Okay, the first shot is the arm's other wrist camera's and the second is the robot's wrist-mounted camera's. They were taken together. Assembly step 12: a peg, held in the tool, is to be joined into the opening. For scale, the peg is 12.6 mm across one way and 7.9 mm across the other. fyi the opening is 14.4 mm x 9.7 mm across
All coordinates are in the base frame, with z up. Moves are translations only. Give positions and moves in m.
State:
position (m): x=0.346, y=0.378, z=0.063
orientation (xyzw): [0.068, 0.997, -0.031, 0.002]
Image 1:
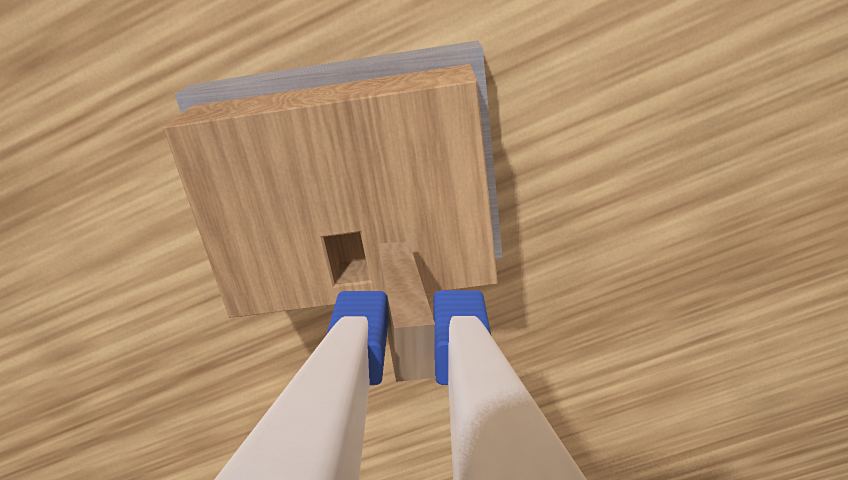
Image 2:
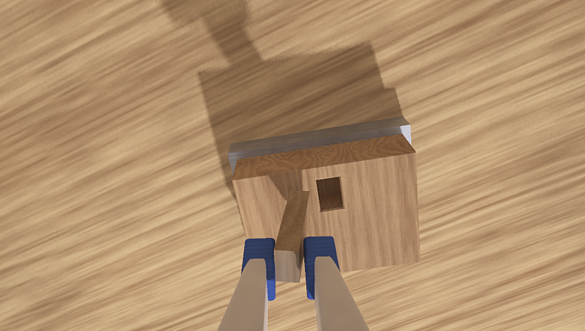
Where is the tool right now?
x=0.346, y=0.378, z=0.063
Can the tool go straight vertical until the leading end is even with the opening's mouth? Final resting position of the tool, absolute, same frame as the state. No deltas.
x=0.346, y=0.378, z=0.058
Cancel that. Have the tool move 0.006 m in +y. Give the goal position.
x=0.346, y=0.384, z=0.063
